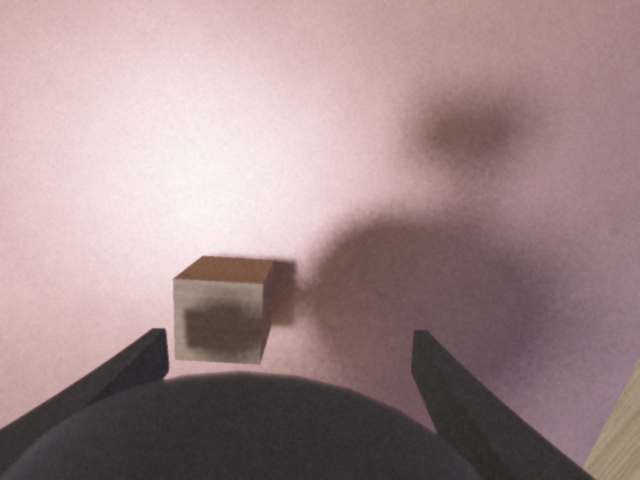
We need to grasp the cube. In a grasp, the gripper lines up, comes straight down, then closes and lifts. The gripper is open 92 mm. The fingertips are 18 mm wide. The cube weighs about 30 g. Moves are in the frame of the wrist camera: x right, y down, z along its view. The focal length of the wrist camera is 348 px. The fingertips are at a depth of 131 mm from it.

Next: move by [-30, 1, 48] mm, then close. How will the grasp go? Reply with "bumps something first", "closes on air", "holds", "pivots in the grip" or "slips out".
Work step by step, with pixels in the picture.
Open fingertips: [150, 320] and [329, 321]
Their height above the table: 6 mm
Way in: clear.
The fingers overlap it by 31 mm from their tips.
Width at the pads: 36 mm
Once gripped, the pads press on it head-on.
Weight: about 30 g
Center of mass: [228, 305], 15 mm horizontally from the middle of where it's gripped
The pads can hold that.
Answer: holds

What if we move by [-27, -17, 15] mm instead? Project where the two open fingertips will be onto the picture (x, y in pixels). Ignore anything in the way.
[120, 296] and [338, 298]

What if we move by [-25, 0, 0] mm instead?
[101, 348] and [345, 350]

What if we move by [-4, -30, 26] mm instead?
[183, 264] and [387, 266]

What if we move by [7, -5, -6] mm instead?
[182, 338] and [437, 340]

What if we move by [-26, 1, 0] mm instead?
[98, 352] and [342, 354]

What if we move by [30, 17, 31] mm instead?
[261, 365] and [458, 366]
